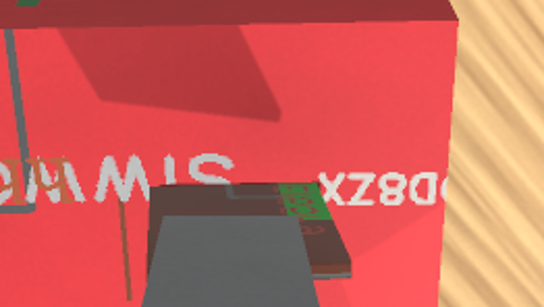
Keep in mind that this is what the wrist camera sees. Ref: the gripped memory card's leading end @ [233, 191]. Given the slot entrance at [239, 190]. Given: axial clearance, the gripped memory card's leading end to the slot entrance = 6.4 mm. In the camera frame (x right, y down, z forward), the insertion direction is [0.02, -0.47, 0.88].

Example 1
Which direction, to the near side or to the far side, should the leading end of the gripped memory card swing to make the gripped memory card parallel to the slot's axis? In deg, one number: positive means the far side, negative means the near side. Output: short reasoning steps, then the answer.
If it were straight, the gripped memory card would be seen about 28° from end-on
It's seen about 18° from end-on
Its back end leans 28 - 18 = 10° to the near side, so its leading end points to the far side
Answer: -10

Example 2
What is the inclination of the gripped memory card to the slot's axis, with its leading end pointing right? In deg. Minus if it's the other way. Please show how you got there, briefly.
Leading end at [233, 191]
10 mm back along its center line: [237, 213]
If it were straight, that would be at [232, 225]
The difference has a component of 5.4 px right
At about 7.36 px/mm, that's 5.4 / 7.36 = 0.7 mm
Its back end leans asin(0.7 / 10) = 4° that way, so its leading end points left
Answer: -4

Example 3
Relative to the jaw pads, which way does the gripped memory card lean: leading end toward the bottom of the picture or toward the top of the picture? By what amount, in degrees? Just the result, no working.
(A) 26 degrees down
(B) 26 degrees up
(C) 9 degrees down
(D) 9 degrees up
C

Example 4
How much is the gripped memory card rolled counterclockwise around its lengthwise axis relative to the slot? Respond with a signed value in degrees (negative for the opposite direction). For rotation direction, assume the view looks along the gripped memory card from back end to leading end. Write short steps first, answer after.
Across its leading end, its midline runs from [150, 193] to [316, 189]
Matched to the slot, that would run from [150, 195] to [316, 187]
So it's rolled about 1° clockwise
Answer: -1

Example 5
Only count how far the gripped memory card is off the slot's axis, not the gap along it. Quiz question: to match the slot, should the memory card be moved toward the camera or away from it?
Away from it

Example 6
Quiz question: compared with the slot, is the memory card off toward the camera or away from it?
Toward it
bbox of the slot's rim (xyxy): [158, 181, 320, 198]
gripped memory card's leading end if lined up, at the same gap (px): [239, 210]
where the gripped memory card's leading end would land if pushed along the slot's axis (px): [234, 171]
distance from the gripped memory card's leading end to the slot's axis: 3.3 mm
